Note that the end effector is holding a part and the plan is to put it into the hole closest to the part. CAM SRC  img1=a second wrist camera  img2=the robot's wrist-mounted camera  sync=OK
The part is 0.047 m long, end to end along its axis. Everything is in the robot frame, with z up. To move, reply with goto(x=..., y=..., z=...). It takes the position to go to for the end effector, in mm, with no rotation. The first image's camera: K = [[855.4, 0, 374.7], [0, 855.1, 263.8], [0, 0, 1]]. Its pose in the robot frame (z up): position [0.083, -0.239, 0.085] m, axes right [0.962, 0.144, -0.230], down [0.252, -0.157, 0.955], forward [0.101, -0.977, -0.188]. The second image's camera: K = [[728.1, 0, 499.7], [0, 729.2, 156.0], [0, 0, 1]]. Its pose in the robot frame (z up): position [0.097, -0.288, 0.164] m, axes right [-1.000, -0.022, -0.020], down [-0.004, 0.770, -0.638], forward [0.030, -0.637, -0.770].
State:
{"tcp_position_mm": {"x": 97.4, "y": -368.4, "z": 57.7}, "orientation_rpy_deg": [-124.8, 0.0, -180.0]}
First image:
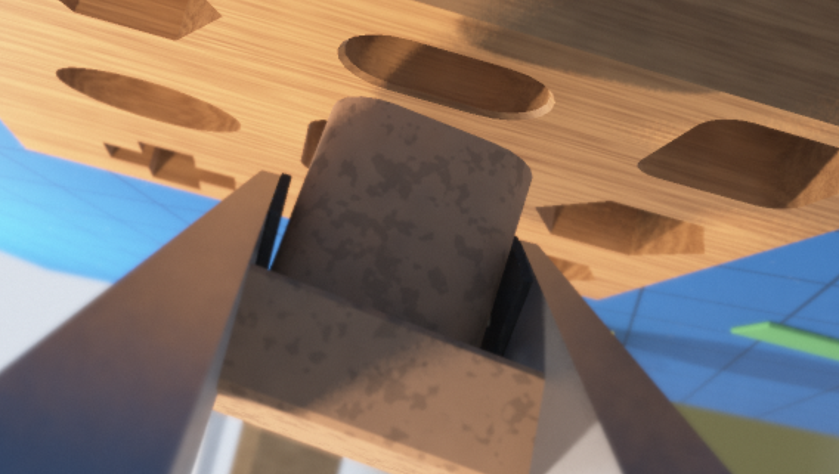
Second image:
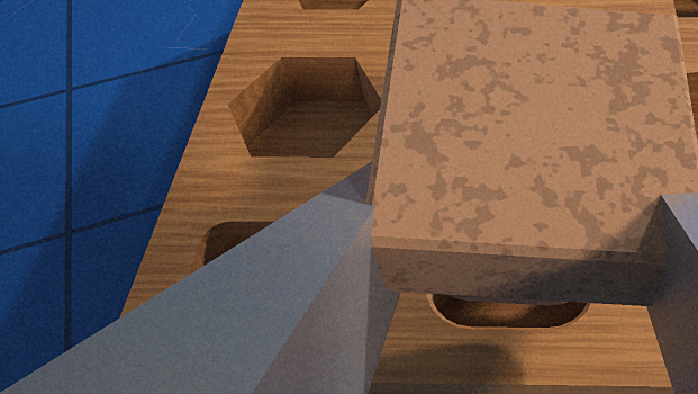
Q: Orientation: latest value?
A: [-124.8, 0.0, -180.0]
